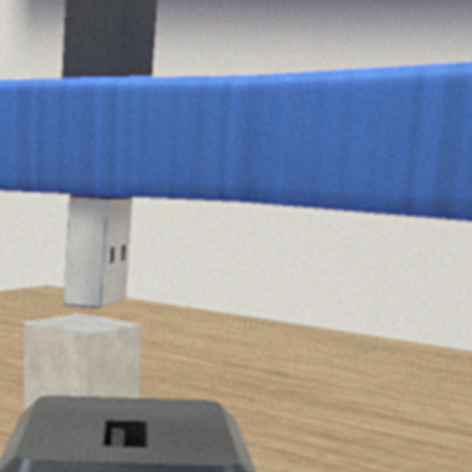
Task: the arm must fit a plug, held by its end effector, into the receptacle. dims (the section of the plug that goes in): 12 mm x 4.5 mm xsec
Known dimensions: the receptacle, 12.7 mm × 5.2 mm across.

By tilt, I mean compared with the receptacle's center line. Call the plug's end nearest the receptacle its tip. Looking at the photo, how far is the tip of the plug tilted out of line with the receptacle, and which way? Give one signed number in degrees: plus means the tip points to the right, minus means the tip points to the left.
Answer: -2.0°
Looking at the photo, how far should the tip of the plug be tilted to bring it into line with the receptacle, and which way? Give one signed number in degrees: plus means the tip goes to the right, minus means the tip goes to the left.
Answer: 2.0°
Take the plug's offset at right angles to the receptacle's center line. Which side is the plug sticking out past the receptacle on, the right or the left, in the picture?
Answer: left
